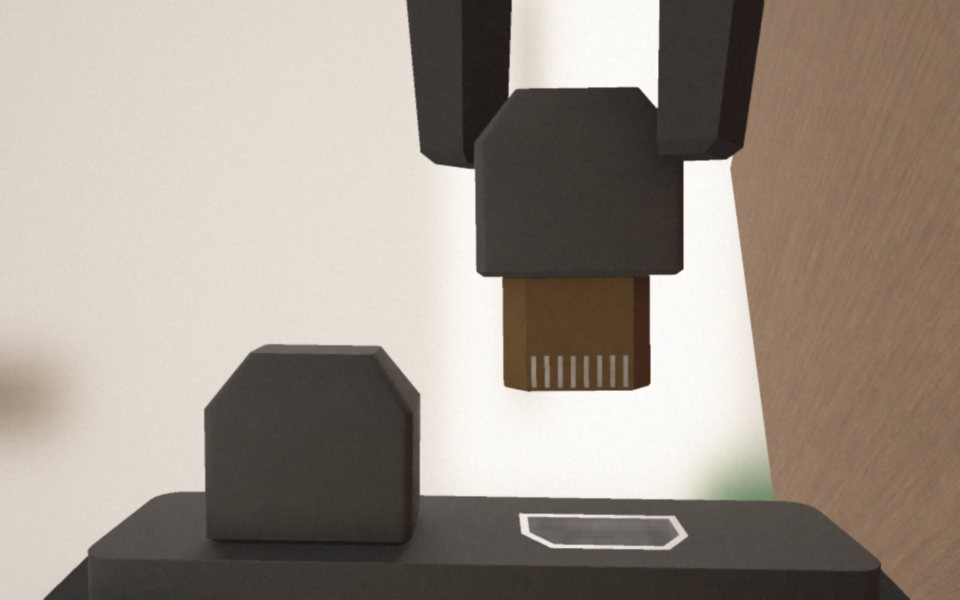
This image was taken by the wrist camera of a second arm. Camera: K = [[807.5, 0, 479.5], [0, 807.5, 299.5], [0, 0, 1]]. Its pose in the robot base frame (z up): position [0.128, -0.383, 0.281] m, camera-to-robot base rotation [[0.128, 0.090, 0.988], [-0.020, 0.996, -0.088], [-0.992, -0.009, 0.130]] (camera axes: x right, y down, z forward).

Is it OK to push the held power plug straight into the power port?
No. Move the held power plug 4 mm right and 1 mm closer to the camera. Then guide it straight in.
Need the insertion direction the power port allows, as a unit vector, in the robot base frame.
[0.17, 0.99, 0.01]
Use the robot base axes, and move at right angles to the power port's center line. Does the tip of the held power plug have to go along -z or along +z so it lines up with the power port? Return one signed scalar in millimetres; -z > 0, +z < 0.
3
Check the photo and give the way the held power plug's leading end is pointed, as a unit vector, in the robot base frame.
[0.14, 0.99, -0.01]
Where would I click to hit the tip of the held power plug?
x=576, y=385
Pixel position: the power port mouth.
x=603, y=531
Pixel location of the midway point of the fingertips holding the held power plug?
x=572, y=162
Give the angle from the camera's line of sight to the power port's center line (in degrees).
69.8
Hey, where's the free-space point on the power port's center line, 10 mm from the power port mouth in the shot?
x=605, y=446
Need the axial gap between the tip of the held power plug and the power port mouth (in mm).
17
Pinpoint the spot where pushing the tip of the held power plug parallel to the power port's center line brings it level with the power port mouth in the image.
x=573, y=525
